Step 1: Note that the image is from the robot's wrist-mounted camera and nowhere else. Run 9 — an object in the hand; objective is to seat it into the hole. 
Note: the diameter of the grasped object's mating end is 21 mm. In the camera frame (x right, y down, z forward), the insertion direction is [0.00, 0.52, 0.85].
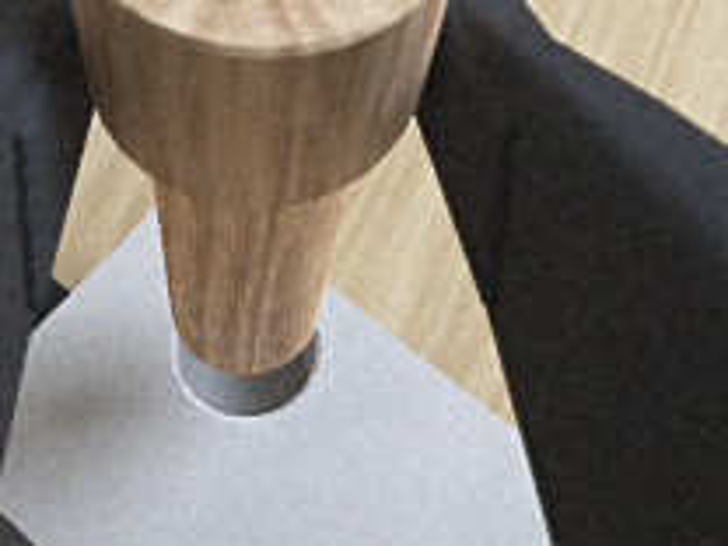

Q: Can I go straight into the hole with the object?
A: Yes. It's lined up and straight, so push it straight in.
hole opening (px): x=245, y=348
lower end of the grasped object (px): x=245, y=303
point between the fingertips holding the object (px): x=253, y=40
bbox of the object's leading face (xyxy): [171, 235, 319, 374]
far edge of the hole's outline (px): x=248, y=283
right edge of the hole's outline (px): x=315, y=351
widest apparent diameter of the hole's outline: 140 px
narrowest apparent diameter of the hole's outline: 132 px
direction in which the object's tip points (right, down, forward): [0.00, 0.52, 0.85]
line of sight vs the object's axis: 18.1 degrees
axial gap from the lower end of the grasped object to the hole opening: 23.2 mm
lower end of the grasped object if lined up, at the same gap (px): x=247, y=303
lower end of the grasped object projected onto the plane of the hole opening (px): x=243, y=348
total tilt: 0.0 degrees
